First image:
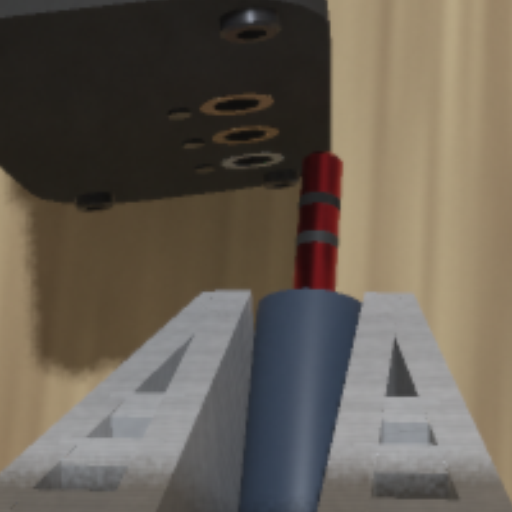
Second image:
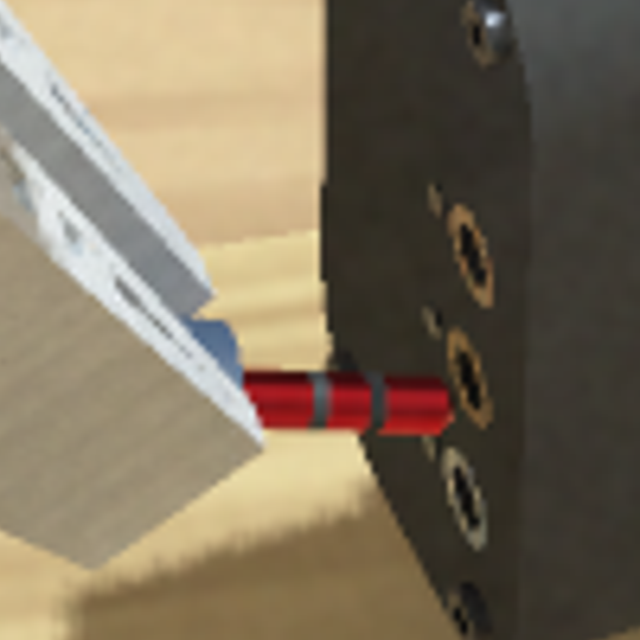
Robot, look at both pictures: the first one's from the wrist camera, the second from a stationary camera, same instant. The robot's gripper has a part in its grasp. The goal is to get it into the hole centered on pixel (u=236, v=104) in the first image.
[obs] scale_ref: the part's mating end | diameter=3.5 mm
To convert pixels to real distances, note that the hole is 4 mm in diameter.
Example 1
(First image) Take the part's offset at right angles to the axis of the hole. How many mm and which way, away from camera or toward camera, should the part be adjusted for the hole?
4.2 mm toward the camera.
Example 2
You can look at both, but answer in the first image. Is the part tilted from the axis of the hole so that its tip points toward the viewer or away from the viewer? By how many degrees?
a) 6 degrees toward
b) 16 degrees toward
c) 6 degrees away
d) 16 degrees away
d
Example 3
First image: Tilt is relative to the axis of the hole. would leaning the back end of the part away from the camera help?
yes
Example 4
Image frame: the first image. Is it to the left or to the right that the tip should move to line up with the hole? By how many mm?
left, 6.7 mm
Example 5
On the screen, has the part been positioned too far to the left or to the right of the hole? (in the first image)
It has been positioned too far to the right.
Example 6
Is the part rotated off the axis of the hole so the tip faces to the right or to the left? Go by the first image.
right
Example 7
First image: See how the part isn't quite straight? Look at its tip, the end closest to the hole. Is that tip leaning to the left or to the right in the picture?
Right
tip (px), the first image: (323, 157)
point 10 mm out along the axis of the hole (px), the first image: (249, 222)
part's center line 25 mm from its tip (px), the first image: (303, 446)
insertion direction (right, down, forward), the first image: [-0.13, -0.96, 0.25]
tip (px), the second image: (445, 406)
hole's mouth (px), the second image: (472, 255)
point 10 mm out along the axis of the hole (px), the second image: (312, 303)
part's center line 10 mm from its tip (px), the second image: (282, 400)
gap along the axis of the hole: 4.4 mm
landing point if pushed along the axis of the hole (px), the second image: (516, 384)
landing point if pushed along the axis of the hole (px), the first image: (316, 107)
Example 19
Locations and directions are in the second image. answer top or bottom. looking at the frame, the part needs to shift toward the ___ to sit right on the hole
top
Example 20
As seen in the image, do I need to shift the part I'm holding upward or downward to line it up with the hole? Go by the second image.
upward
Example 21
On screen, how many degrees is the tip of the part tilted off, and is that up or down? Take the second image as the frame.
18°, down
